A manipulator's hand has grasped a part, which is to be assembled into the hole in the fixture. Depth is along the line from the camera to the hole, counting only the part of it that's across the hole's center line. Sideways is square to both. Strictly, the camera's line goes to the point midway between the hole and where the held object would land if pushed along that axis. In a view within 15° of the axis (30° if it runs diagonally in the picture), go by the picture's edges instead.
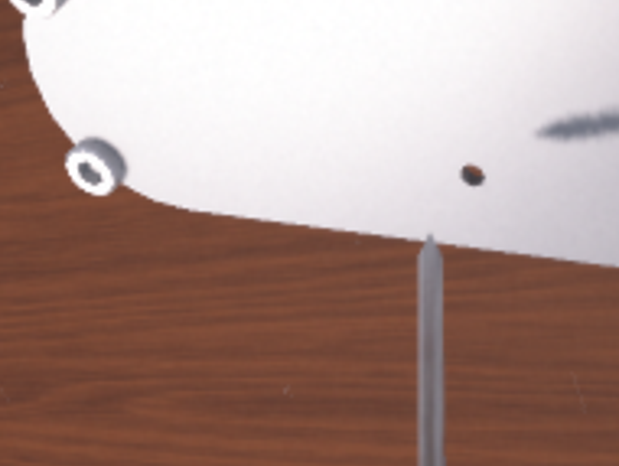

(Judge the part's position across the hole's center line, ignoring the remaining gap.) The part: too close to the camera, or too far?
Too close
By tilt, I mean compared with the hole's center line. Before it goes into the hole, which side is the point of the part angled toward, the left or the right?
It's angled toward the left.
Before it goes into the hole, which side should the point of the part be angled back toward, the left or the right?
It should be angled back toward the right.
